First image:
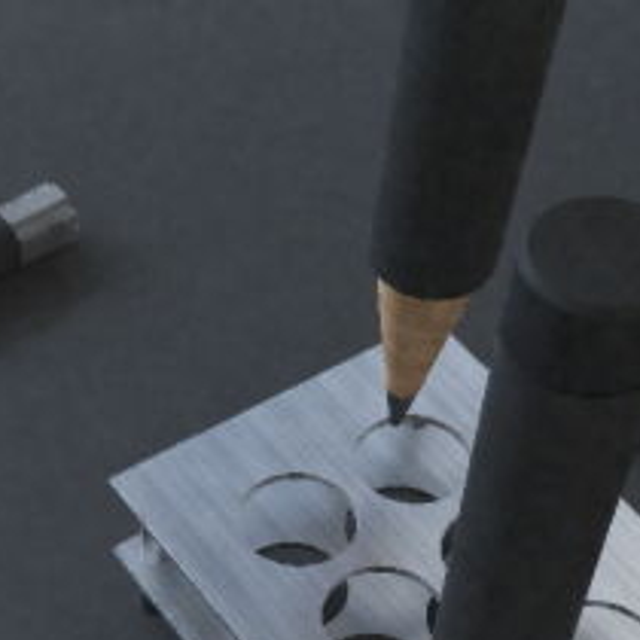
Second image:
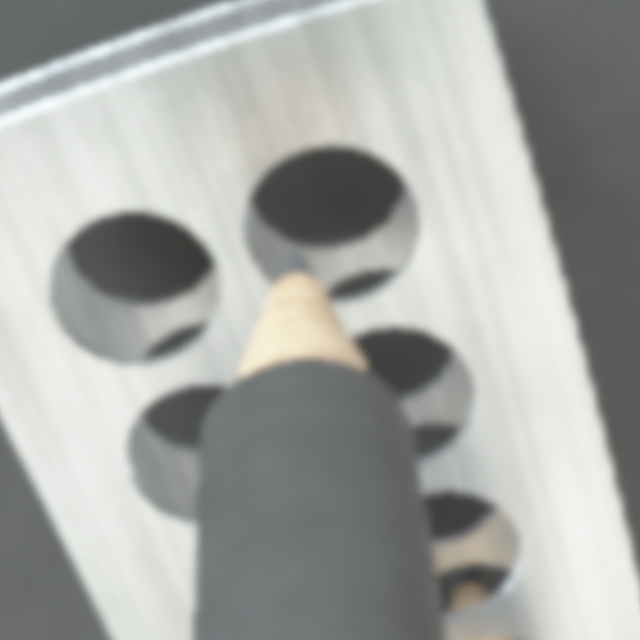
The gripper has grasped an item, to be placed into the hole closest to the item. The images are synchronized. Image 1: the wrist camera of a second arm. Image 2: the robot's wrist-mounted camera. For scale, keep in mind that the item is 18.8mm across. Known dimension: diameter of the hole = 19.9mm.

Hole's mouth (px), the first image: [413, 458]
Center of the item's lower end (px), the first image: [395, 422]
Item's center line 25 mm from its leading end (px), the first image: [417, 318]
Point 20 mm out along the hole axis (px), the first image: [427, 374]
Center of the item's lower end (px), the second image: [295, 258]
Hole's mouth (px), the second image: [332, 226]
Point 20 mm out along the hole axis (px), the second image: [340, 291]
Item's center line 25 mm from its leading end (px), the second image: [302, 370]
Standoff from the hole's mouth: 10 mm
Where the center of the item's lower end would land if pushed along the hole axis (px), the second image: [293, 227]
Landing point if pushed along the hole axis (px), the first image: [388, 464]
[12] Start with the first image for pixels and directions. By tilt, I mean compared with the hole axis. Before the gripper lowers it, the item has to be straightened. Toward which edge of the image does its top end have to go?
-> Left
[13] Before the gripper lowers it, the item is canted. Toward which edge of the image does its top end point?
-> Right
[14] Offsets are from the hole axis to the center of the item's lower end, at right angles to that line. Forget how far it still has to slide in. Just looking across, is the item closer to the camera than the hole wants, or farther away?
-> closer
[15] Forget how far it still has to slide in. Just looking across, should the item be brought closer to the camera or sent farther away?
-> farther away
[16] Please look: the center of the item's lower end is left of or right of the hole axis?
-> Left
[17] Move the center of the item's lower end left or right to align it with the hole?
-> Right
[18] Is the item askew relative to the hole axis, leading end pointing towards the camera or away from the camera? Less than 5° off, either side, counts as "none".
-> none
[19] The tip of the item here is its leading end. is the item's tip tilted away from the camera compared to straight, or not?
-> yes
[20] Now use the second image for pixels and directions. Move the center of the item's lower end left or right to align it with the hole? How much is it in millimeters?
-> 4 mm right
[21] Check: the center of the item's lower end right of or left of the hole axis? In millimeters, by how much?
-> 4 mm left
